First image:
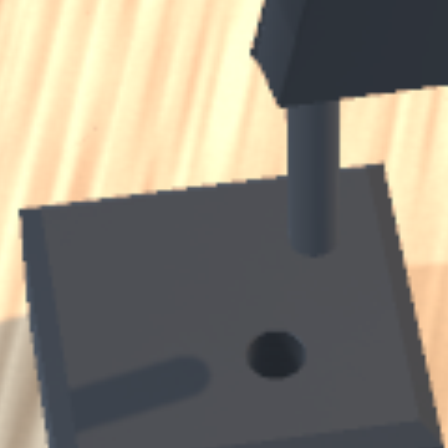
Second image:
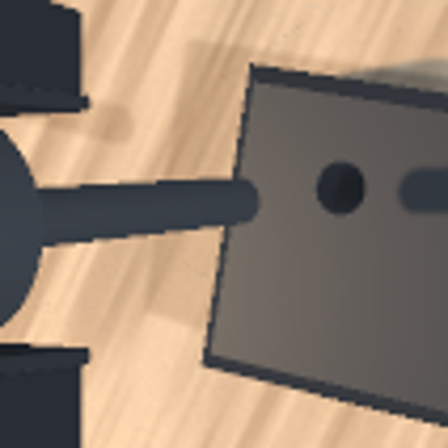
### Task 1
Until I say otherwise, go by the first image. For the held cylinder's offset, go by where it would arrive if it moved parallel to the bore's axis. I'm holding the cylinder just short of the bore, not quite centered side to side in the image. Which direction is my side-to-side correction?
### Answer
Leftward.
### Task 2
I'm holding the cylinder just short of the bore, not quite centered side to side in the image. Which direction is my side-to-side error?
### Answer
Rightward.
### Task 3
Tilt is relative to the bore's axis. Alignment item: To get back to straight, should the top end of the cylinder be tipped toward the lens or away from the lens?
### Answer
The top end should be tipped 4° toward the lens.
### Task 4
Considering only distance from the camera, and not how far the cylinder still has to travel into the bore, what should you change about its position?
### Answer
Move it closer to the camera
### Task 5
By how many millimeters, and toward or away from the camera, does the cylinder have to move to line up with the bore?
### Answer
3 mm toward the camera.
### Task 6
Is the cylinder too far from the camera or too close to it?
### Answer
Too far from the camera, by 3 mm.
